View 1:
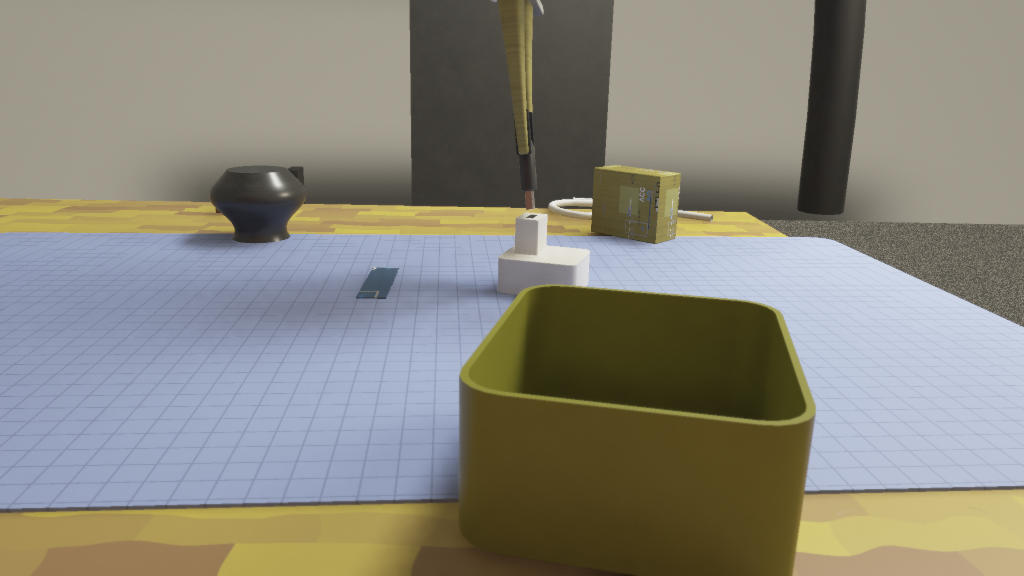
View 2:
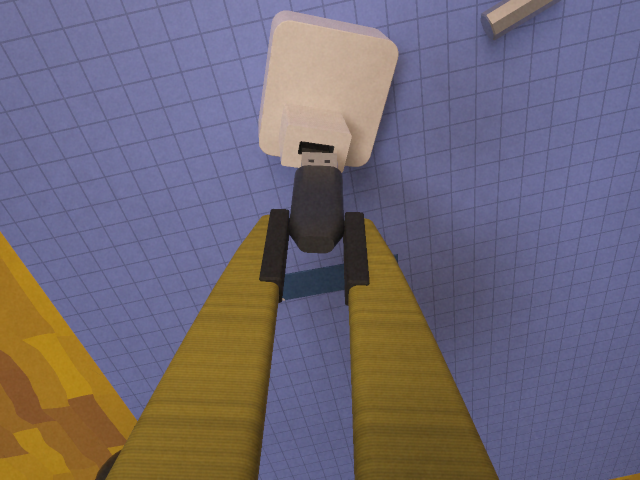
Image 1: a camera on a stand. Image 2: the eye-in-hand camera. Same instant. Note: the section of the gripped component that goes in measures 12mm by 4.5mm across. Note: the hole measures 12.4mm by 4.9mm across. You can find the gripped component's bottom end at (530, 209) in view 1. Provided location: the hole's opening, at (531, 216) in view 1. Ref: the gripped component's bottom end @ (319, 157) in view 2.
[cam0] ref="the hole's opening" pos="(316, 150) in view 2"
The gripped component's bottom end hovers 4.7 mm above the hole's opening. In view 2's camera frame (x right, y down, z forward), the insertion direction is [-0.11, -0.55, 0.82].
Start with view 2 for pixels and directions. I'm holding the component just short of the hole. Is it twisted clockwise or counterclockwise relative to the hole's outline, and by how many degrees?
Counterclockwise, 10 degrees.
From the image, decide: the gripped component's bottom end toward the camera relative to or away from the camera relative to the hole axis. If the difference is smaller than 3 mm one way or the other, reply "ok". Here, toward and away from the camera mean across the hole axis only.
ok
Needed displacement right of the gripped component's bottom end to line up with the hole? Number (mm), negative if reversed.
0
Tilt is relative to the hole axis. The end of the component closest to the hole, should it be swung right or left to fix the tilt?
It should be swung left.
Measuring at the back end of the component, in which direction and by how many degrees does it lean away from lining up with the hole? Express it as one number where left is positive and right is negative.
+9°
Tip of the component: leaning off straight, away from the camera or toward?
Toward
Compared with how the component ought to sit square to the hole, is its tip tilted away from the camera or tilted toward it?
Toward it
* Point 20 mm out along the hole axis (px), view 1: (532, 185)
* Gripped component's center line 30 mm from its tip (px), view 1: (527, 162)
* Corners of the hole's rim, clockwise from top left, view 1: (525, 217), (530, 214), (538, 215), (532, 218)
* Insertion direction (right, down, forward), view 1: [-0.02, 0.96, 0.28]
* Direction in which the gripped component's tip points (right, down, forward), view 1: [0.07, 0.99, 0.13]
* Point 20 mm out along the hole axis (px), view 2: (323, 175)
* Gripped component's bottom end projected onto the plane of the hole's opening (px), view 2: (317, 152)
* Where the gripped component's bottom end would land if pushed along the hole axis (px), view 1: (530, 216)
